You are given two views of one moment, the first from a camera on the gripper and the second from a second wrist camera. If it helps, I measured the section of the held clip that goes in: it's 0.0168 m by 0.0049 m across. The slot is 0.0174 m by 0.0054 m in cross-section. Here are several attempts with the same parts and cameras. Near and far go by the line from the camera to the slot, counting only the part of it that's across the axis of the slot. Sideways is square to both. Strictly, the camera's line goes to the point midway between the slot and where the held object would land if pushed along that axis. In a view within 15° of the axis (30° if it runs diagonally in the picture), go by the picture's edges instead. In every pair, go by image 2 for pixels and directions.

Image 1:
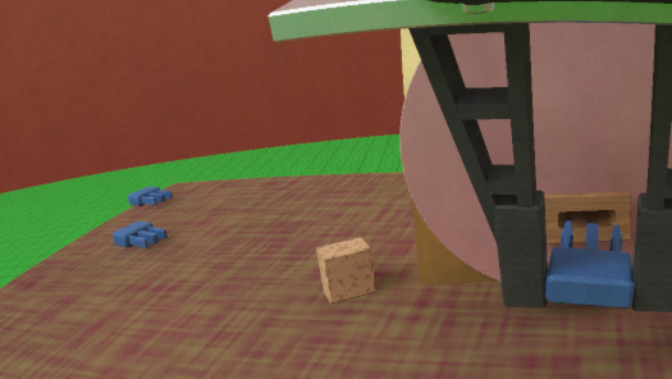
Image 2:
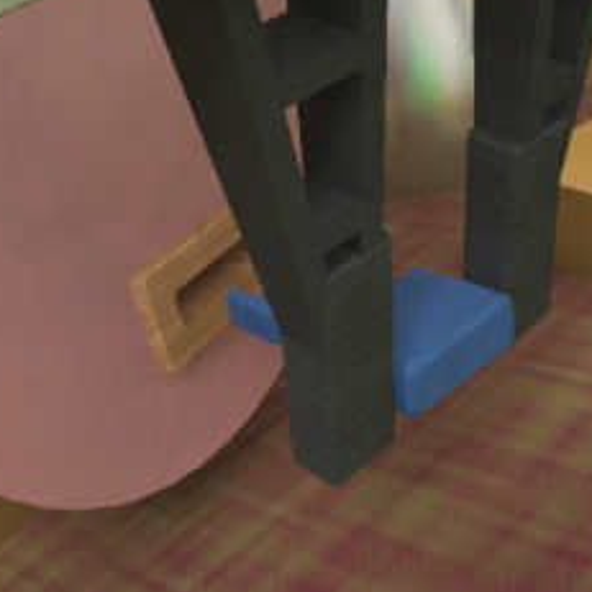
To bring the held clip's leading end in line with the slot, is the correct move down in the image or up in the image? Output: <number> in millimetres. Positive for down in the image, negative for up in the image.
-0.1
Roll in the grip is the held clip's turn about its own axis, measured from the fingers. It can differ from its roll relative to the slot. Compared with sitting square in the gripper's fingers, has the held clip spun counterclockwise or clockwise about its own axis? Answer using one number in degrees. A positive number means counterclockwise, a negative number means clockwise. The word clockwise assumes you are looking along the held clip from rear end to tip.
-4
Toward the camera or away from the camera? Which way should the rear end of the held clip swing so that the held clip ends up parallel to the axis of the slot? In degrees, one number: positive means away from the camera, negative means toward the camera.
6
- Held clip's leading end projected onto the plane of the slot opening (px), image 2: (215, 280)
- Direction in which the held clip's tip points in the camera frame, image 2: [-0.75, -0.28, 0.61]

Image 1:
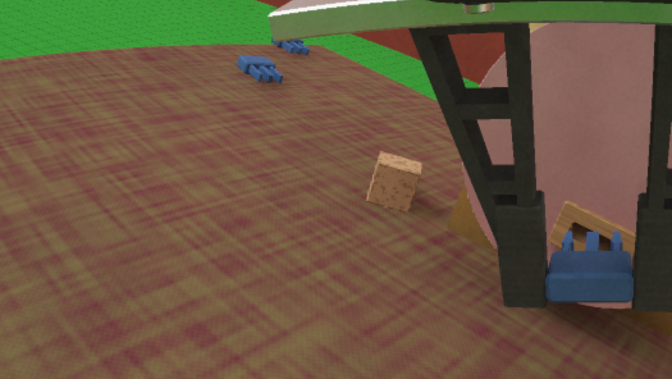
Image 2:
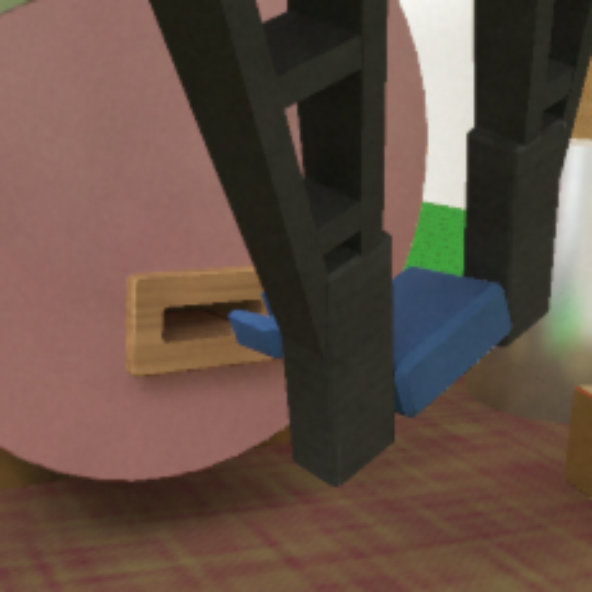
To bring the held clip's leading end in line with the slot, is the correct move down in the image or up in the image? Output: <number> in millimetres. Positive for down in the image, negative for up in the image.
5.6
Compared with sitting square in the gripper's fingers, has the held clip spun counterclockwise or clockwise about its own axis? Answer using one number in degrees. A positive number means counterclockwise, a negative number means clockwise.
2
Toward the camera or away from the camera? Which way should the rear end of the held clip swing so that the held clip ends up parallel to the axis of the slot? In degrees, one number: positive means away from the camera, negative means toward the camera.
-7
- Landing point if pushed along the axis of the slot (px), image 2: (212, 280)
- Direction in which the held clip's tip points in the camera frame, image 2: [-0.72, -0.19, 0.67]

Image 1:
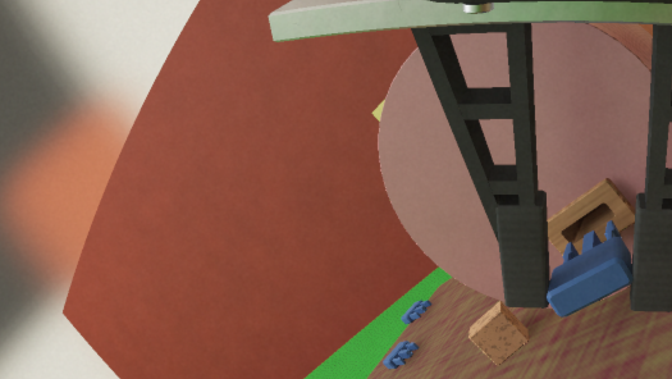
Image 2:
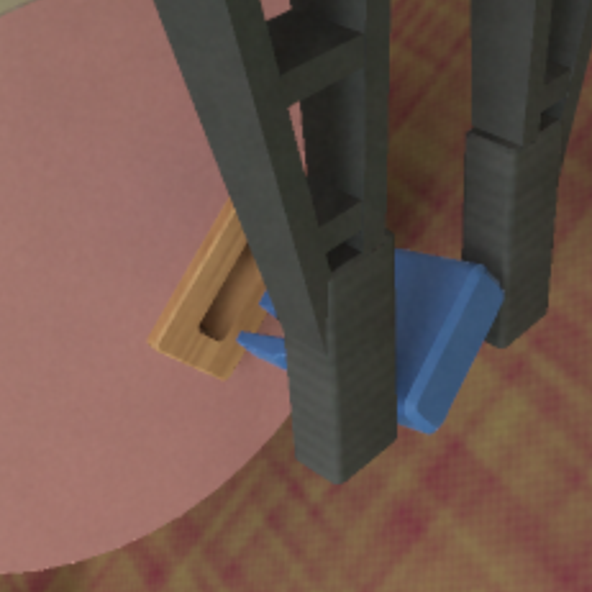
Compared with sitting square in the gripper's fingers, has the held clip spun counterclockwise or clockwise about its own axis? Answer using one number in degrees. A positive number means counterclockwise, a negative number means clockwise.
31
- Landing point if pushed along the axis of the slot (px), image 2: (257, 292)
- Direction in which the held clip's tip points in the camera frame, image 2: [-0.72, -0.19, 0.67]

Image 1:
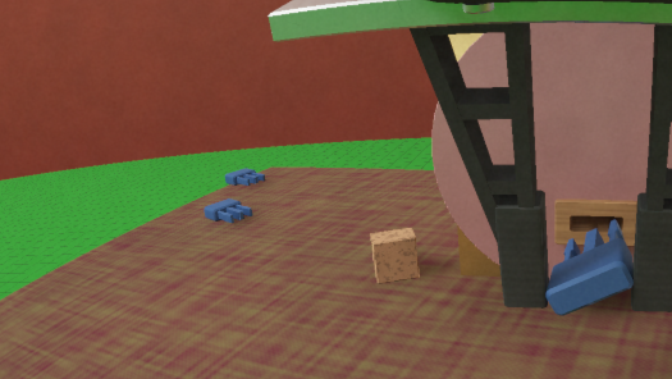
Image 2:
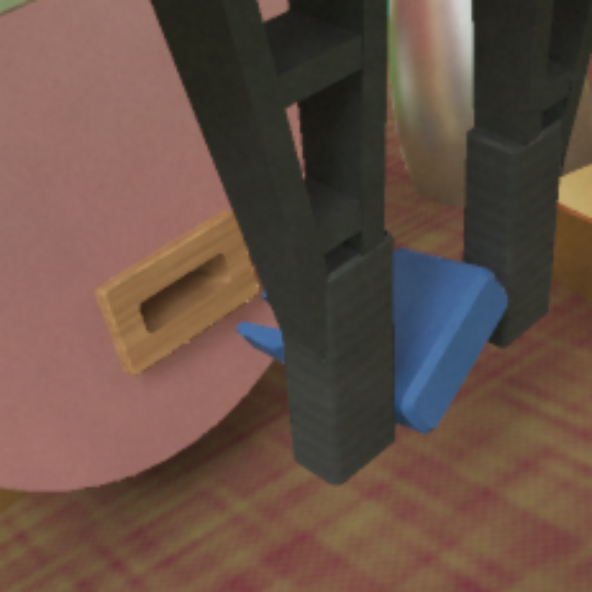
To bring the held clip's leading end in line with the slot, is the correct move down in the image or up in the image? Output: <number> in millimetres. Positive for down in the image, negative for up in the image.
2.9
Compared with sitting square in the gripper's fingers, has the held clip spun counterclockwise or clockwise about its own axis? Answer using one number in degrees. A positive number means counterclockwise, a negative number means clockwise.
27
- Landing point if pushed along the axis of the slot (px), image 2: (179, 270)
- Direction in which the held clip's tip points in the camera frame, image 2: [-0.71, -0.23, 0.67]

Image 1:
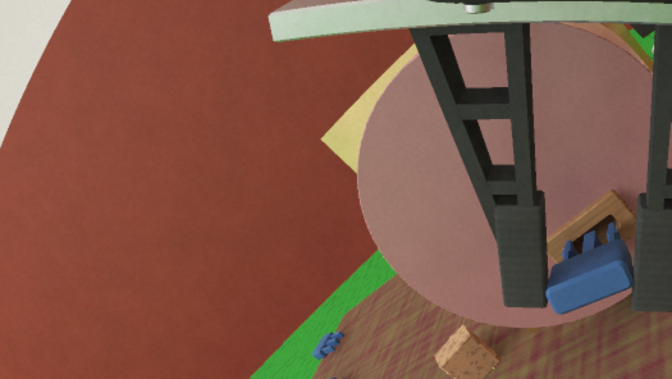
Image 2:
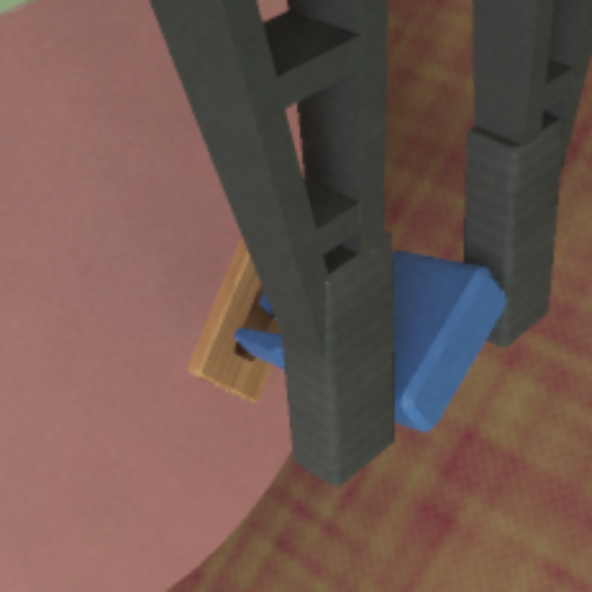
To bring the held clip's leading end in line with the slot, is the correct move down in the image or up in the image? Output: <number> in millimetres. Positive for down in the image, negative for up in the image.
0.0
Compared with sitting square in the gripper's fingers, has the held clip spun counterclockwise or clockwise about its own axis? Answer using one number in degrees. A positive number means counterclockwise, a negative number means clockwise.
25
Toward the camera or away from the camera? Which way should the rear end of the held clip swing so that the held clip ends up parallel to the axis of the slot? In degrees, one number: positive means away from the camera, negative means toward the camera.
10
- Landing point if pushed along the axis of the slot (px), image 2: (267, 300)
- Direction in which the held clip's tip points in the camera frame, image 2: [-0.72, -0.19, 0.67]
